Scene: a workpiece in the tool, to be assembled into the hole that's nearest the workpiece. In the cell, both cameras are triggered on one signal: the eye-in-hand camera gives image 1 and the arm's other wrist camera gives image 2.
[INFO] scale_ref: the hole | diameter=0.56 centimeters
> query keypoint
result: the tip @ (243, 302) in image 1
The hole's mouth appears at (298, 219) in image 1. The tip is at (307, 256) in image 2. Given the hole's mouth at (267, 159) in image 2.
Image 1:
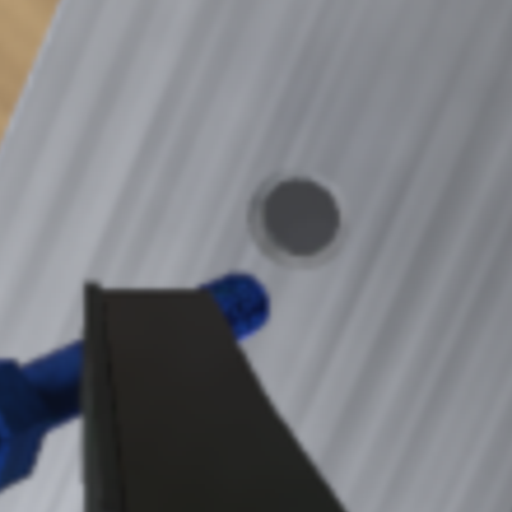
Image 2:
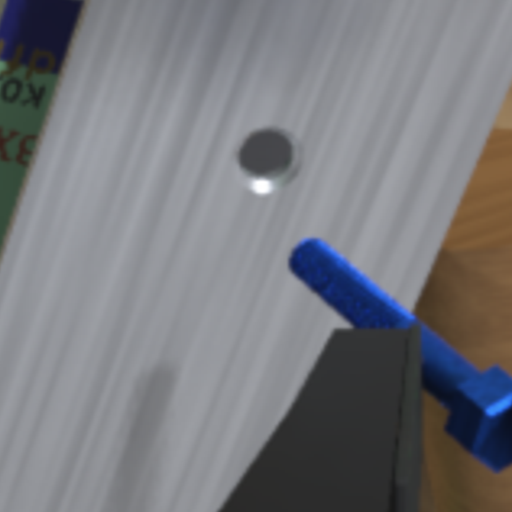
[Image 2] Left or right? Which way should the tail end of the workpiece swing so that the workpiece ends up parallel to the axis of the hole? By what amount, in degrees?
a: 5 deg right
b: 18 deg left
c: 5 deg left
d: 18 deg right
b

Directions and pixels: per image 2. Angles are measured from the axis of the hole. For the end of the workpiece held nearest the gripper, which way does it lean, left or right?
right

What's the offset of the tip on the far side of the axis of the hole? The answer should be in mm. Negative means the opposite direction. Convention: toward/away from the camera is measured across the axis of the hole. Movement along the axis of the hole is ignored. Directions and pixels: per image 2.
-1
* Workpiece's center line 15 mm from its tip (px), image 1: (115, 361)
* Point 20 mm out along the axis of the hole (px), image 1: (244, 284)
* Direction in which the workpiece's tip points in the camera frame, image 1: [0.57, -0.09, 0.82]
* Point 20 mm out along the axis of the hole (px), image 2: (307, 265)
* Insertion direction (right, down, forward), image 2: [-0.29, -0.42, 0.86]
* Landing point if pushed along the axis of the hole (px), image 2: (266, 150)
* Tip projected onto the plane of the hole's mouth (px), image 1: (298, 234)
